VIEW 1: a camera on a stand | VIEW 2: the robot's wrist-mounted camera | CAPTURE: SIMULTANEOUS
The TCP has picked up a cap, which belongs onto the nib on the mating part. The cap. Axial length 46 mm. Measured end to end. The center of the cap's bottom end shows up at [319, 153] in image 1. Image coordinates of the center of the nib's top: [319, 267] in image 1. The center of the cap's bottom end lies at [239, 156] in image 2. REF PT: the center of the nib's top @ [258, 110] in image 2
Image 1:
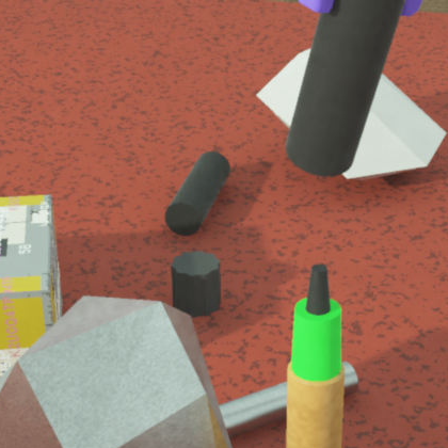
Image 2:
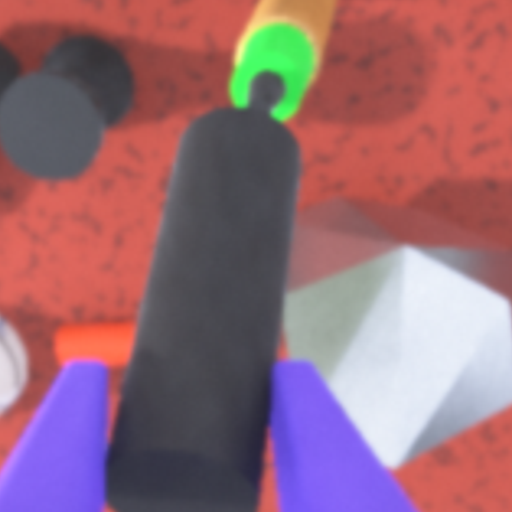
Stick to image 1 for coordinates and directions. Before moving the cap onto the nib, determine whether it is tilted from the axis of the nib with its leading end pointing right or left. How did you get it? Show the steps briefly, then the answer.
Leading end at [319, 153]
30 mm back along its center line: [354, 32]
If it were straight, that would be at [323, 6]
The difference has a component of 31.6 px right
At about 5.45 px/mm, that's 31.6 / 5.45 = 5.8 mm
Its back end leans asin(5.8 / 30) = 11° that way, so its leading end points left
=> left
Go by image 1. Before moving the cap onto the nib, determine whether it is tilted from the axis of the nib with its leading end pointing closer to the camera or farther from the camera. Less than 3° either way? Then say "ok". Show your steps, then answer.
If it were straight, the cap would be seen about 65° from end-on
It's seen about 49° from end-on
Its back end leans 65 - 49 = 16° closer to the camera, so its leading end points farther from the camera
=> farther
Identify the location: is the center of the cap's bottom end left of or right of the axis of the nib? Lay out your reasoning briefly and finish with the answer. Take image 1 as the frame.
Leading end at [319, 153], nib at [319, 267]
Gap along the axis ≈ 25.0 mm
Pushed straight on, it lands at [316, 262]
Its miss has a component of 3.2 px left
Scale that way ≈ 4.79 px/mm
Offset = 3.2 / 4.79 = 0.7 mm
=> left
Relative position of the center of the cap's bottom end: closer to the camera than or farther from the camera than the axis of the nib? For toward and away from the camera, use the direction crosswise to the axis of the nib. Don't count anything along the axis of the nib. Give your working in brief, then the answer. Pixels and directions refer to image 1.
Image 1: leading end at [319, 153], nib at [319, 267]
Image 2: leading end at [239, 156], nib at [258, 110]
Let g be the gap along the axis, d the offset away from image 1's camera, and s the offset to the right in image 1
s ≈ -0.7 mm
In image 1 it looks 22.8 mm out along the axis: 0.86 g + 0.51 d = 22.8
In image 2 it looks 5.4 mm out along the axis: 0.31 g - 0.93 d + 0.22 s = 5.4
Solving: g = 25.1 mm, d = 2.4 mm
=> farther
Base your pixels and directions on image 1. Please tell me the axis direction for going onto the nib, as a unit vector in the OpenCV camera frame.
[-0.03, 0.85, 0.52]
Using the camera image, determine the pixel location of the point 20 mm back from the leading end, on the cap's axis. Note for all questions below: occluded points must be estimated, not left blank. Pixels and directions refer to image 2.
[216, 284]
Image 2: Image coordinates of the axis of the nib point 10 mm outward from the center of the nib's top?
[249, 134]
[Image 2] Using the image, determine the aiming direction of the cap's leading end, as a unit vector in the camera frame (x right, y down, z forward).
[0.16, -0.78, 0.61]
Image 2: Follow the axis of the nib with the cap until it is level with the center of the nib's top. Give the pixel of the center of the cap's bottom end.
[264, 92]
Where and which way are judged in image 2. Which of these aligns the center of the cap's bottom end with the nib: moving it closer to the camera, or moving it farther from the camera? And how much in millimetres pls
2.4 mm farther
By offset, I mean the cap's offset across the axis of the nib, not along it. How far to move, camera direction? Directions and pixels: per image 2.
2.4 mm away from the camera.
